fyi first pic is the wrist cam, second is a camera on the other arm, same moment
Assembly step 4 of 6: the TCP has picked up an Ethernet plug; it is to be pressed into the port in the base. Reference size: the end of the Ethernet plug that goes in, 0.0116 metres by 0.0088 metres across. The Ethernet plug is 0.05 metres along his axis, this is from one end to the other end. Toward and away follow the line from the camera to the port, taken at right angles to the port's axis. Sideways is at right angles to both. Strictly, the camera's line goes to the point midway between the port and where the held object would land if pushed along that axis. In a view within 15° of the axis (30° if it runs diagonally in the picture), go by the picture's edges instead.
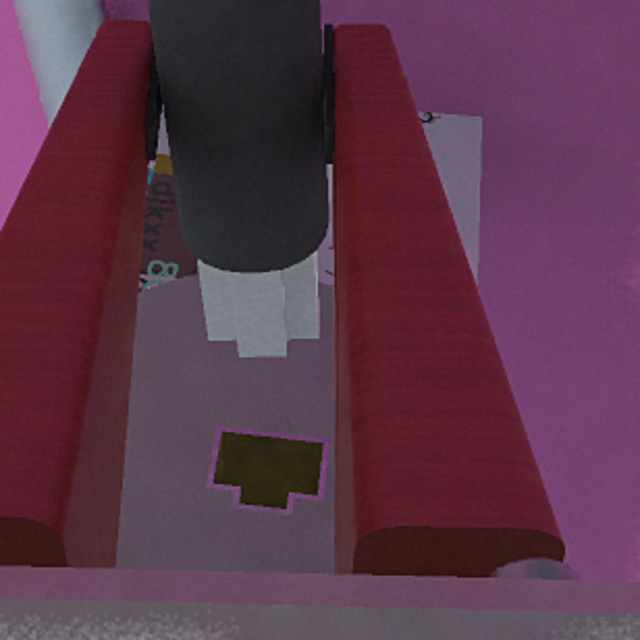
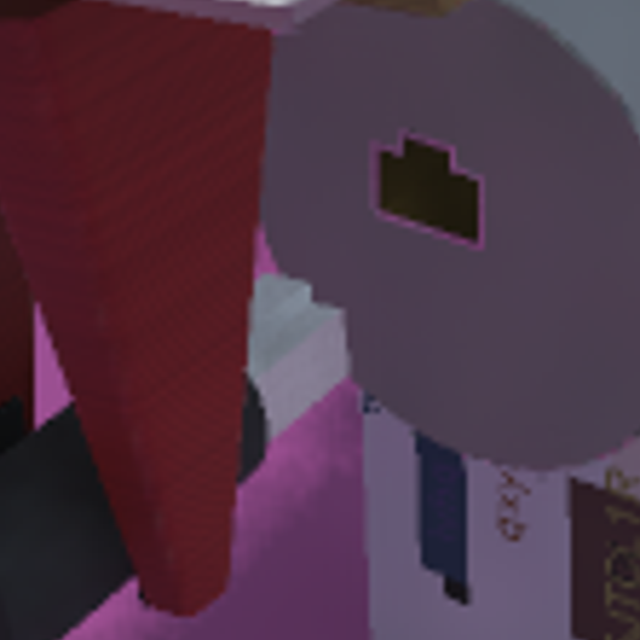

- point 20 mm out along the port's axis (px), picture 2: [306, 283]
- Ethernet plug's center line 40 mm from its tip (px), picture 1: [237, 30]
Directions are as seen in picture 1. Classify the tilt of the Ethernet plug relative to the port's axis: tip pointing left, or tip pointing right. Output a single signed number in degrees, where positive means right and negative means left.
4
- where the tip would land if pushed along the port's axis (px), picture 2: [436, 224]
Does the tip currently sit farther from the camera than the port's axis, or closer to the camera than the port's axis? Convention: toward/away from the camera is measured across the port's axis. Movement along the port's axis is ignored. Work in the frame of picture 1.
farther
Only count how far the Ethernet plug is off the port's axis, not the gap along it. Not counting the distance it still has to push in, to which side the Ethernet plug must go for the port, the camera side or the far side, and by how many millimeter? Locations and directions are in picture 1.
To the camera side, 3.1 mm.
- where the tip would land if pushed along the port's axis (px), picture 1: [263, 440]
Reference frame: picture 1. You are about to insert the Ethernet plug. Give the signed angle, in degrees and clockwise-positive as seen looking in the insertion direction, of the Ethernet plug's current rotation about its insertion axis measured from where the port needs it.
-6°
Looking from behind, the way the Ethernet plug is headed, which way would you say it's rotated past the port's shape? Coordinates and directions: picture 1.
Counterclockwise.
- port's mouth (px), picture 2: [427, 195]
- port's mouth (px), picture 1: [268, 463]
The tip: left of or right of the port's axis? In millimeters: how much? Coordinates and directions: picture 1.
left, 0.6 mm
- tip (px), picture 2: [296, 329]
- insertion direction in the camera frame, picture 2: [0.59, -0.33, 0.73]
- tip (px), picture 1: [264, 316]
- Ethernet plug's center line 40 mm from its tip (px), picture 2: [32, 545]
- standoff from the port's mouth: 23.2 mm
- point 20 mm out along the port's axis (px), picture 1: [269, 358]
